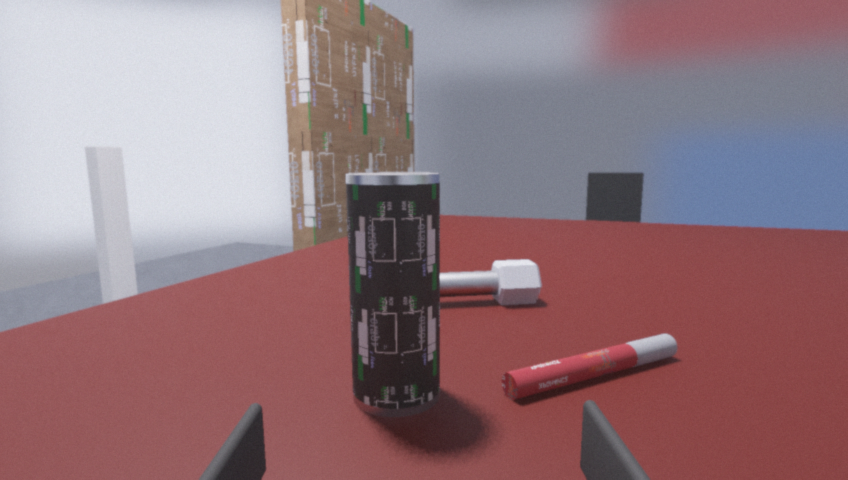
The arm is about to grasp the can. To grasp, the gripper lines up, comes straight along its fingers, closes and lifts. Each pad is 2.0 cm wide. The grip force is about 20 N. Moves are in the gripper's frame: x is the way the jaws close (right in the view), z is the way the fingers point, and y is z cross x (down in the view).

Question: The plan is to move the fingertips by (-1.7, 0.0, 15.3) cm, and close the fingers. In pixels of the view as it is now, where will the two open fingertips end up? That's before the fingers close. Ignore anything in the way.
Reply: (321, 285) and (463, 284)

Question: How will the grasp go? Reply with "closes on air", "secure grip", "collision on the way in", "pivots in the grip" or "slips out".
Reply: secure grip
